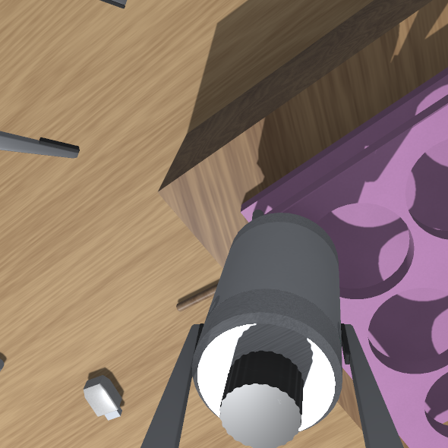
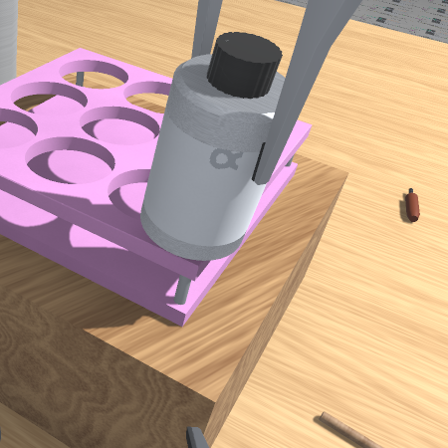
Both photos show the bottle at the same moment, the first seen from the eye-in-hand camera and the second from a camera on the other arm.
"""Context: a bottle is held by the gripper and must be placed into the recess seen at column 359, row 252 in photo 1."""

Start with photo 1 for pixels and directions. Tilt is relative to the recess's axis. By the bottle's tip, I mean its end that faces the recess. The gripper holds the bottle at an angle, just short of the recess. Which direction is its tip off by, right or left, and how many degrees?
Right, 5 degrees

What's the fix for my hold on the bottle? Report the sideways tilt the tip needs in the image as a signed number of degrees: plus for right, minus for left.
-5°

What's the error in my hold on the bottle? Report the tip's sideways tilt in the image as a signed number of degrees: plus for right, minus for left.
5°

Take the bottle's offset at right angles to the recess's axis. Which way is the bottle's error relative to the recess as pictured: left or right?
Left

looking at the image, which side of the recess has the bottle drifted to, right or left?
left
